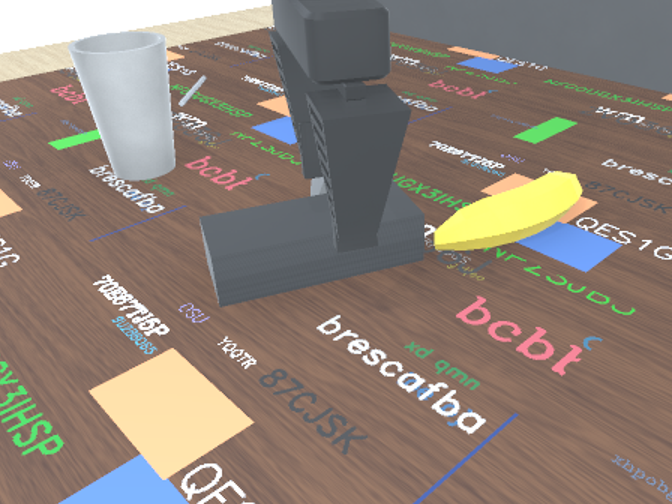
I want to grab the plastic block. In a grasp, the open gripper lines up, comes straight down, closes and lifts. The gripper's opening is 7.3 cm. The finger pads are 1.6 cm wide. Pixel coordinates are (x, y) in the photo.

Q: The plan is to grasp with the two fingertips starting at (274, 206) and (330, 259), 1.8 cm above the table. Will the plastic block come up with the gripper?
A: Yes.
